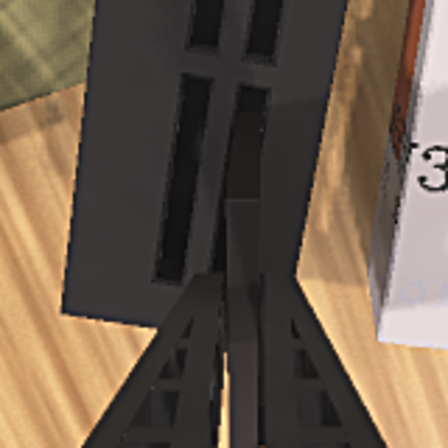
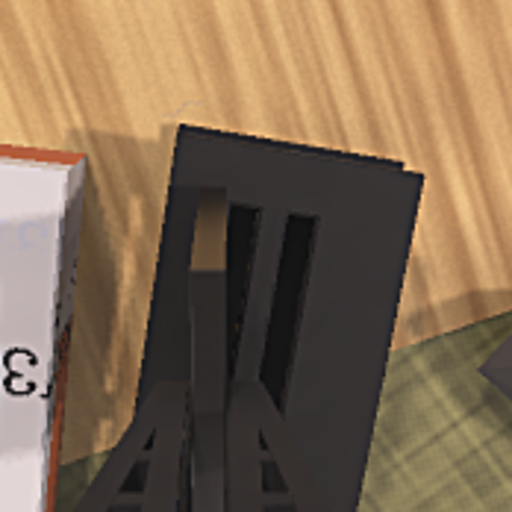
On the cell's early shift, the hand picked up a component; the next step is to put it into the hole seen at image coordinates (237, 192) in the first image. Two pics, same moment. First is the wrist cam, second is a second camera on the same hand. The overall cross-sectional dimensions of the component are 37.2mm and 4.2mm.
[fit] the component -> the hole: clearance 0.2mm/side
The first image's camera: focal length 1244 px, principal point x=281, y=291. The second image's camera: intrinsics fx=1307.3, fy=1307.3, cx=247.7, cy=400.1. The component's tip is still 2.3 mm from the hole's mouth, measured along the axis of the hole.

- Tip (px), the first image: x=248, y=217
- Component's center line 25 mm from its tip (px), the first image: x=246, y=261
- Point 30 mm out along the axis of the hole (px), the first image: x=229, y=254
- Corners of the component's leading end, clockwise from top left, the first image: x=235, y=112, x=260, y=112, x=260, y=317, x=237, y=317
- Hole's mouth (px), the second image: x=226, y=318
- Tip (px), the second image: x=214, y=298
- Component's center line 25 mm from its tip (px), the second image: x=211, y=341
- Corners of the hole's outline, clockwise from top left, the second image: x=230, y=205, x=258, y=209, x=221, y=426, x=194, y=422
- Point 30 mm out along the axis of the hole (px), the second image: x=229, y=359
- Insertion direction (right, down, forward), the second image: [-0.03, -0.26, 0.96]
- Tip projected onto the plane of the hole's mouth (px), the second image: x=213, y=296
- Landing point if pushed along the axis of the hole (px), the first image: x=248, y=213
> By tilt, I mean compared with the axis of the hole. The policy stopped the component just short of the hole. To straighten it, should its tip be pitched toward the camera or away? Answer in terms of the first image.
Its tip should be pitched toward the camera.
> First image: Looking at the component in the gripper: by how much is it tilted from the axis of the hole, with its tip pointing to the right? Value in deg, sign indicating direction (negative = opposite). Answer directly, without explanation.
-0.7
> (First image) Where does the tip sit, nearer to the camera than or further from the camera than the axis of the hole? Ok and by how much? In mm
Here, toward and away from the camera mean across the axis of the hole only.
3.6 mm further
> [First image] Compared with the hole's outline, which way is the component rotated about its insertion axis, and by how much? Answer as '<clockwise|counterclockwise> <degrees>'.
counterclockwise 9.4
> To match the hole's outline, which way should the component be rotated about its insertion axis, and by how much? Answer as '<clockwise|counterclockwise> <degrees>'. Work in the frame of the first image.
clockwise 9.4
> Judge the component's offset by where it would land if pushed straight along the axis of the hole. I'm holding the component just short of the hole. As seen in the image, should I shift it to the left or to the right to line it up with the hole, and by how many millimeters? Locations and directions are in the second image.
To the right, 2.0 mm
